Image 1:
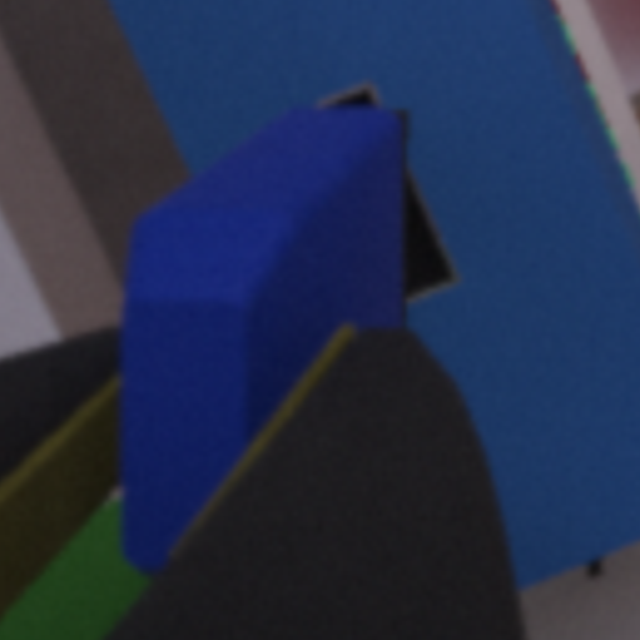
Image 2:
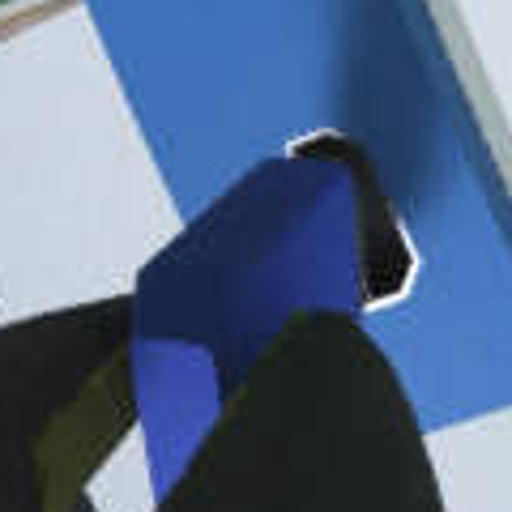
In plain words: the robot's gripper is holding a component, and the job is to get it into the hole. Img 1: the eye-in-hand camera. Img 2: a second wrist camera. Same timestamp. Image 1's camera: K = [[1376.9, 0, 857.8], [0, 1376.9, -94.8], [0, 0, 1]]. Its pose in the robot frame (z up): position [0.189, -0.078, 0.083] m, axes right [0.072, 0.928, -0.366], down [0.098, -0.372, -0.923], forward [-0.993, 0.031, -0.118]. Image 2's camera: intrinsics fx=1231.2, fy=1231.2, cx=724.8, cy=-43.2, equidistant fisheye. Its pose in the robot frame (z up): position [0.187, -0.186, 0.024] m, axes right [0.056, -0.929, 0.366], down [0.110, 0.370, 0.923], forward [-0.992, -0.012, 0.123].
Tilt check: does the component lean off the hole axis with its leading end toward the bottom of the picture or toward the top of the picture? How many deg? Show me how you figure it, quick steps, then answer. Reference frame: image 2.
Leading end at (333, 241)
30 mm back along its center line: (251, 346)
If it were straight, that would be at (260, 340)
The difference has a component of 6.7 px toward the bottom of the picture
At about 9.29 px/mm, that's 6.7 / 9.29 = 0.7 mm
Its rear end leans asin(0.7 / 30) = 1° that way, so its leading end points toward the top of the picture
Final answer: 1° up

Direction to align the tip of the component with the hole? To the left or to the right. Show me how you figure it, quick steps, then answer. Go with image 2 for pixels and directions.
Leading end at (333, 241), hole at (357, 216)
Gap along the axis ≈ 7.7 mm
Pushed straight in, it lands at (348, 221)
Its miss has a component of 10.3 px to the left
Scale that way ≈ 7.6 px/mm
Offset = 10.3 / 7.6 = 1.4 mm
Final answer: right

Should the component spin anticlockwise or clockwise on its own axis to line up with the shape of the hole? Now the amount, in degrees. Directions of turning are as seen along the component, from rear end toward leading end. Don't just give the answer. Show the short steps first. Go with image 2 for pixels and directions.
Across its leading end, its midline runs from (300, 238) to (366, 244)
Matched to the hole, that would run from (304, 251) to (362, 231)
So it's rolled about 24° clockwise
Final answer: 24° anticlockwise

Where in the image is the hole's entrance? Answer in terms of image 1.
(373, 199)

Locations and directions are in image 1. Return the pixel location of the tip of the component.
(365, 216)

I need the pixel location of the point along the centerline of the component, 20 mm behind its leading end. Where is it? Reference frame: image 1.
(308, 284)

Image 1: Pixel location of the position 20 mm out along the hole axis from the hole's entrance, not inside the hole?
(313, 266)

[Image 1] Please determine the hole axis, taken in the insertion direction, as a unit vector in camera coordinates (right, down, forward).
[-0.07, -0.10, 0.99]

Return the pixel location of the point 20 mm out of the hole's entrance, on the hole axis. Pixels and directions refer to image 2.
(317, 272)

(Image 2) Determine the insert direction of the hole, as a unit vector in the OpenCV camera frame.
[-0.06, -0.11, 0.99]

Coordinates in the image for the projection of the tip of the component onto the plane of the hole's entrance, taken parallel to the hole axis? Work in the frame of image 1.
(386, 193)

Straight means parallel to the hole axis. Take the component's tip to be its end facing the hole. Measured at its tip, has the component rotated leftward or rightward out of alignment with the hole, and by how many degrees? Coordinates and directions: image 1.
Leftward, 2°

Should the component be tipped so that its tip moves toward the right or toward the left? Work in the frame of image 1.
Its tip should move toward the right.

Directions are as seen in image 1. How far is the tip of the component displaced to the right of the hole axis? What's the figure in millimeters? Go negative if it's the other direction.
+1.4

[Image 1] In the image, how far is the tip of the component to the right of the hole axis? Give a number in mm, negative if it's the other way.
+1.4
